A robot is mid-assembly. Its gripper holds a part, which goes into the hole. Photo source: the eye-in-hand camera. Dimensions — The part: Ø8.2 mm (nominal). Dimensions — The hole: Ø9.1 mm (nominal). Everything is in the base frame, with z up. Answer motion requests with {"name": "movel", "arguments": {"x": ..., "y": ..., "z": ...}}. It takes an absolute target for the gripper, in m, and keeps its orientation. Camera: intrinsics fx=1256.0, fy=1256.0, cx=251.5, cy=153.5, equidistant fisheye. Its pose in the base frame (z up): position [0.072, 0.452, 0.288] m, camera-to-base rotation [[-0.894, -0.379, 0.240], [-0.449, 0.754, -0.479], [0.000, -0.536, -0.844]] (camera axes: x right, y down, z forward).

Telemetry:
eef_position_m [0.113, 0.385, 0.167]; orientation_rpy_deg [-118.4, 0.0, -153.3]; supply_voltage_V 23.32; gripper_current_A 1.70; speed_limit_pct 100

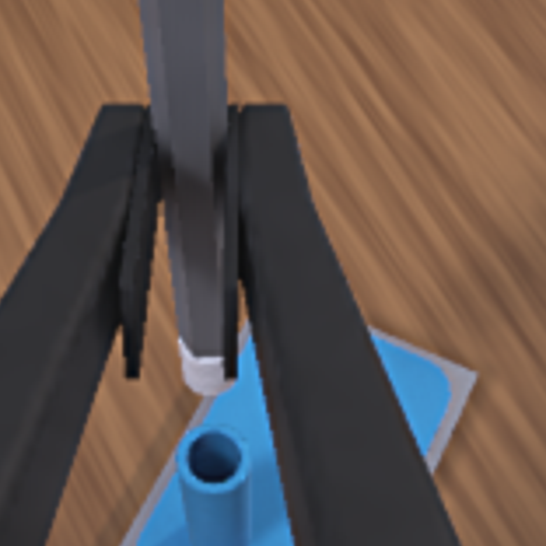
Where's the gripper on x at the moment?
0.113
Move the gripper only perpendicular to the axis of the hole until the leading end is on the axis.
{"name": "movel", "arguments": {"x": 0.111, "y": 0.389, "z": 0.167}}
